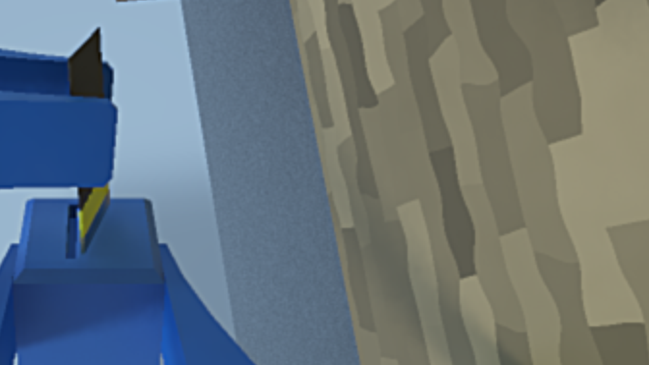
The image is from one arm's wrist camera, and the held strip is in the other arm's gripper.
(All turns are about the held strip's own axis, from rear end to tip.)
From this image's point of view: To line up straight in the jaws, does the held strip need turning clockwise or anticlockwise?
anticlockwise
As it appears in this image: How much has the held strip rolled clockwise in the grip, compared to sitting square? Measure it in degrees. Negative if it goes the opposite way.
16
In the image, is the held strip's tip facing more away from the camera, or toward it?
away
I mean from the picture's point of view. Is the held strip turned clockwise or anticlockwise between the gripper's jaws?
clockwise
